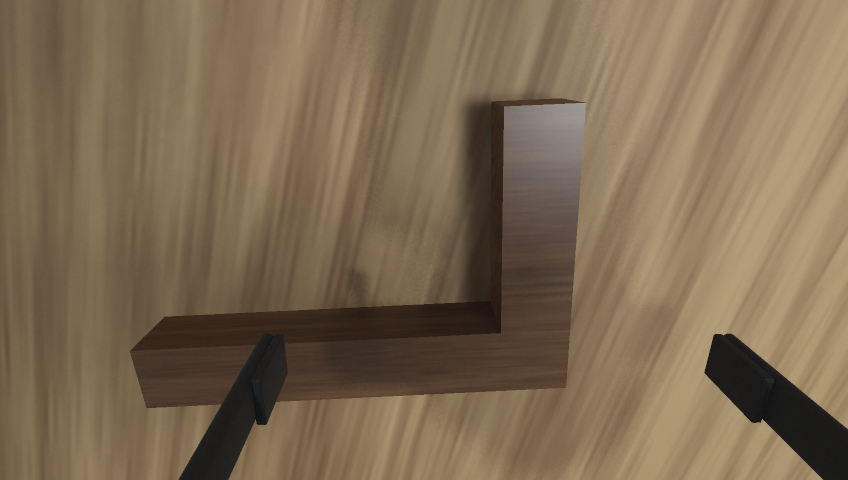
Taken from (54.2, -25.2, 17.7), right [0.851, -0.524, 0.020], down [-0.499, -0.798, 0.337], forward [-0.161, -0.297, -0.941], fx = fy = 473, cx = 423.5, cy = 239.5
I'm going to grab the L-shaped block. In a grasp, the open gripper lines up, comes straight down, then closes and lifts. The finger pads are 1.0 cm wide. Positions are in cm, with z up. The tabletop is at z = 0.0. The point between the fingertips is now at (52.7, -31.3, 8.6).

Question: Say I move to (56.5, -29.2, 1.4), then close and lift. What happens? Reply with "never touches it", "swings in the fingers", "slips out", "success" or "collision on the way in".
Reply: success

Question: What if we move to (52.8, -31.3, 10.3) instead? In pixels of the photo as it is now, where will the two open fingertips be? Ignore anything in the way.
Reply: (267, 402) and (764, 401)

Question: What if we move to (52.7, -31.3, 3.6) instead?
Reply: (325, 266) and (618, 267)

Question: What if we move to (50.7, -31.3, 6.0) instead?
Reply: (254, 333) and (589, 333)

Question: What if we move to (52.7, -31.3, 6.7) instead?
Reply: (304, 312) and (665, 313)

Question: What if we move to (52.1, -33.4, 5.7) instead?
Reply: (339, 360) and (659, 360)

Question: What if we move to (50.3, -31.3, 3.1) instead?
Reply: (270, 295) and (548, 296)

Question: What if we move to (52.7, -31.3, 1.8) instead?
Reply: (334, 247) and (598, 248)
